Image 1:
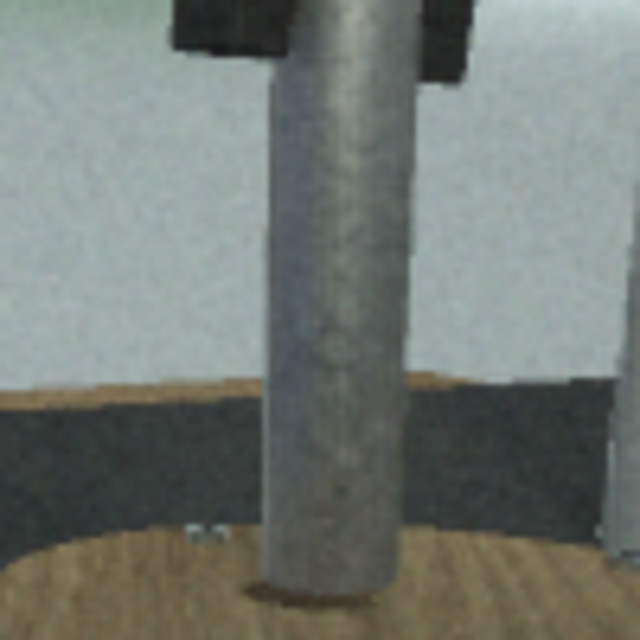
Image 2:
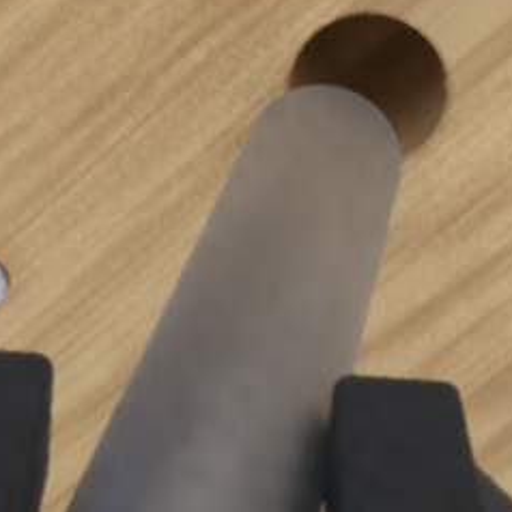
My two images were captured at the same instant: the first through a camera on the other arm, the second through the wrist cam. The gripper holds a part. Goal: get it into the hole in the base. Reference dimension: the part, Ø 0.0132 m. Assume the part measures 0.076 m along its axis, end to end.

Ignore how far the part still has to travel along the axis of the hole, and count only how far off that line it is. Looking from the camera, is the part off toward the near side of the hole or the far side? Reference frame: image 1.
Near side

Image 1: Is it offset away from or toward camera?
Toward

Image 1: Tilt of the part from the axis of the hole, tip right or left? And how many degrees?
Right, 3°

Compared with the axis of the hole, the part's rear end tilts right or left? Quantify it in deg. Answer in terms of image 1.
Left, 3°

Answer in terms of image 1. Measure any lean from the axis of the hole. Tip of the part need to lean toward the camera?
Yes
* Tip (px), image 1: (328, 583)
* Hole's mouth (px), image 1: (309, 593)
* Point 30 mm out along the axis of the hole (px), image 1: (335, 293)
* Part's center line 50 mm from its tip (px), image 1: (344, 56)
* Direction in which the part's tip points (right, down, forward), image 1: [0.03, 0.96, 0.28]
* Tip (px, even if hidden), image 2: (324, 155)
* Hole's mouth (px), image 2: (368, 90)
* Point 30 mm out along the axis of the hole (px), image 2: (363, 231)
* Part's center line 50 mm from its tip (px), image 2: (216, 458)
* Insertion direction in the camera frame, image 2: [0.07, -0.24, 0.97]
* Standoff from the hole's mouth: 2.5 mm
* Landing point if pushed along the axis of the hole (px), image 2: (325, 145)
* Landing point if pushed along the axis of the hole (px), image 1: (326, 608)
